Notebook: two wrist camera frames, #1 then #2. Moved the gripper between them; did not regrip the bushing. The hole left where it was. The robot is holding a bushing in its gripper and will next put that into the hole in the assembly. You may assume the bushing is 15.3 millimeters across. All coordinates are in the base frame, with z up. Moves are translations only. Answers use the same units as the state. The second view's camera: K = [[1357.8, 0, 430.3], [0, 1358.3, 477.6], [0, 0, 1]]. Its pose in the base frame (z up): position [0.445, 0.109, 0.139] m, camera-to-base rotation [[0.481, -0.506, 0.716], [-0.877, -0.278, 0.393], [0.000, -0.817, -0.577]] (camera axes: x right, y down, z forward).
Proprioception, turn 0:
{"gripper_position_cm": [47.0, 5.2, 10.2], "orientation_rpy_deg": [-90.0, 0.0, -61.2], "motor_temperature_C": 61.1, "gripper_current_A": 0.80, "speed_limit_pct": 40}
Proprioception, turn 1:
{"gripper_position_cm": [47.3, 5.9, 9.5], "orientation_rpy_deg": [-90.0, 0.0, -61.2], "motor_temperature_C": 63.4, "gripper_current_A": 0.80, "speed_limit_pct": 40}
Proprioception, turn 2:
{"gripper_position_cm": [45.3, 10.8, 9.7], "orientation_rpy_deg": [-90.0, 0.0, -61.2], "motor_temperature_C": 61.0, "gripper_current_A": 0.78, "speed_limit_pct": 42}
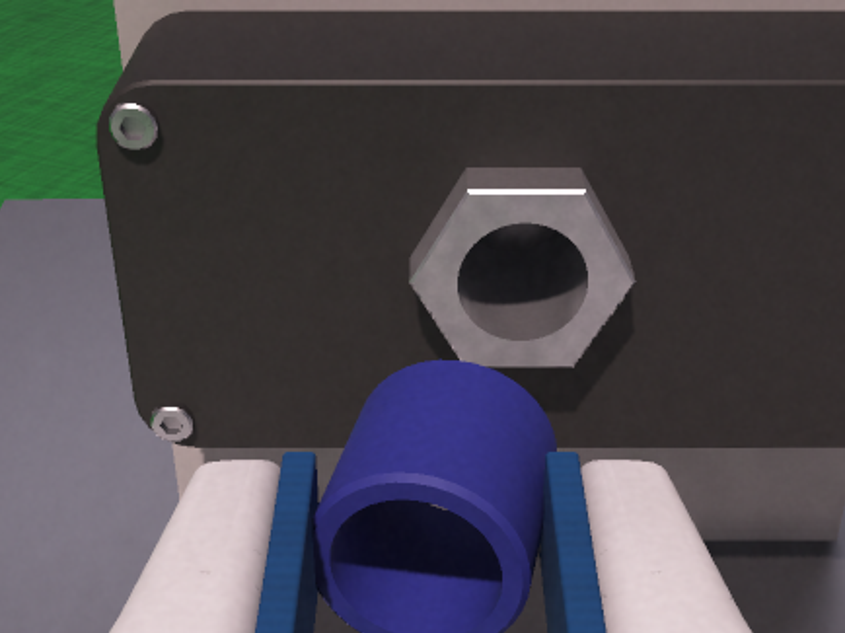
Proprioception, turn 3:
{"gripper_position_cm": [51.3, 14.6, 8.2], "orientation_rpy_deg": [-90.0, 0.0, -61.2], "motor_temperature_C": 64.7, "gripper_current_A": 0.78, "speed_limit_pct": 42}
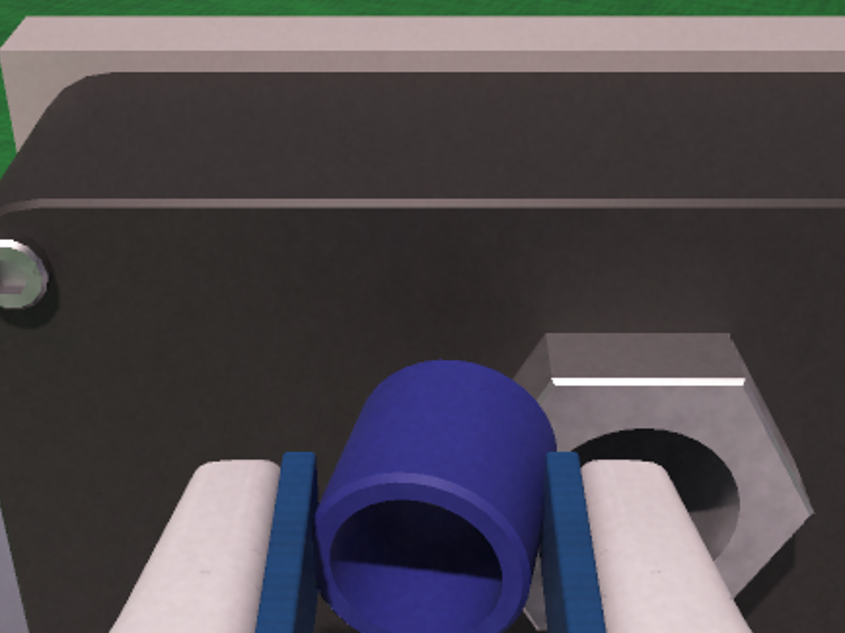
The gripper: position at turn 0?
[47.0, 5.2, 10.2]

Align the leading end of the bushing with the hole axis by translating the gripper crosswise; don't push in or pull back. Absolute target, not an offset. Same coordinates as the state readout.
[52.0, 13.3, 7.2]
